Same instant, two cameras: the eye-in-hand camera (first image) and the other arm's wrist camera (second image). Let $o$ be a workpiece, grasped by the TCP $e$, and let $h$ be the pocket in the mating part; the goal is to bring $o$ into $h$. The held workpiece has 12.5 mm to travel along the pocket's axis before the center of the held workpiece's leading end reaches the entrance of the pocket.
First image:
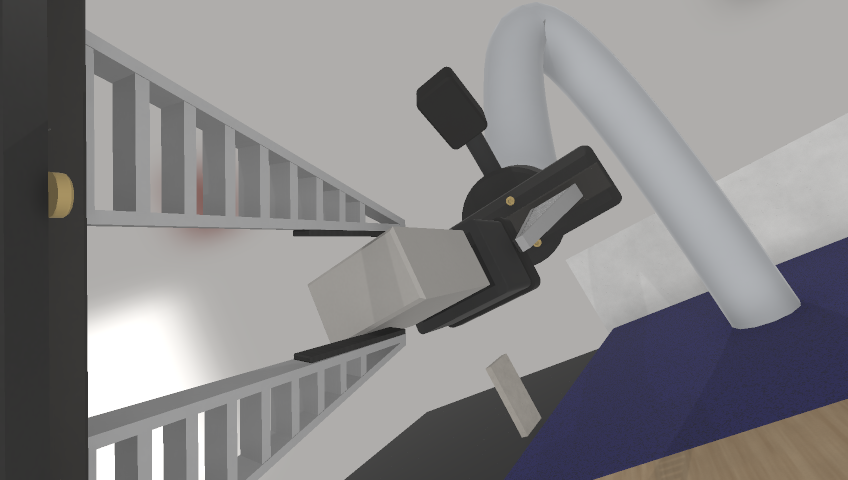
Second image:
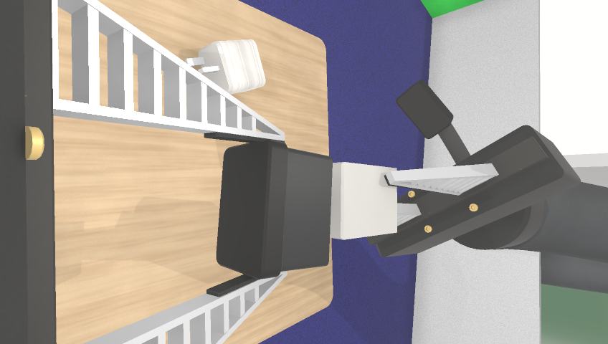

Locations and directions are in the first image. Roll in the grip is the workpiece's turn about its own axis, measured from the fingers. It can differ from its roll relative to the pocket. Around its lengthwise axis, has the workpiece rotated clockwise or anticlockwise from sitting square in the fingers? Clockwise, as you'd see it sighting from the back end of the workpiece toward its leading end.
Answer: Anticlockwise
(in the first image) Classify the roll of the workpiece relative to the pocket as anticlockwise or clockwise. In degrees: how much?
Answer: Anticlockwise, 1°
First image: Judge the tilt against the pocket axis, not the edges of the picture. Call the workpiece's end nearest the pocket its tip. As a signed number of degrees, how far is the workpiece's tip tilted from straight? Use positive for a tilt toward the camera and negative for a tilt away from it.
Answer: -3°
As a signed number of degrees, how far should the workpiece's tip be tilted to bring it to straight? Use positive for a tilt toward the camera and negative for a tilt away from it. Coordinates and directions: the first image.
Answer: +3°
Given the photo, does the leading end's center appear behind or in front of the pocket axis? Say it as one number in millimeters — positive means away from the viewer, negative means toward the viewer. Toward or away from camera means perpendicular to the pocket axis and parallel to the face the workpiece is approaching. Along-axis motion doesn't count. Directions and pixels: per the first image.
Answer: -4
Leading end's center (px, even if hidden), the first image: [438, 279]
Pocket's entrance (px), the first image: [445, 278]
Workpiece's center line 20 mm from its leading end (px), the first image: [408, 284]
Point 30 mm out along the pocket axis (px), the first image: [398, 286]
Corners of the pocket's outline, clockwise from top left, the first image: [402, 273], [469, 231], [495, 285], [423, 322]
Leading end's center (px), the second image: [325, 199]
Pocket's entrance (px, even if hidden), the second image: [306, 208]
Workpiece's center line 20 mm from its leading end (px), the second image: [353, 199]
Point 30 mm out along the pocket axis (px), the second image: [352, 210]
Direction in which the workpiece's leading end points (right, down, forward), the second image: [-0.74, -0.06, -0.67]
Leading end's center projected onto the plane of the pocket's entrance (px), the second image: [304, 198]
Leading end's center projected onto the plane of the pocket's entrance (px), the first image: [455, 276]
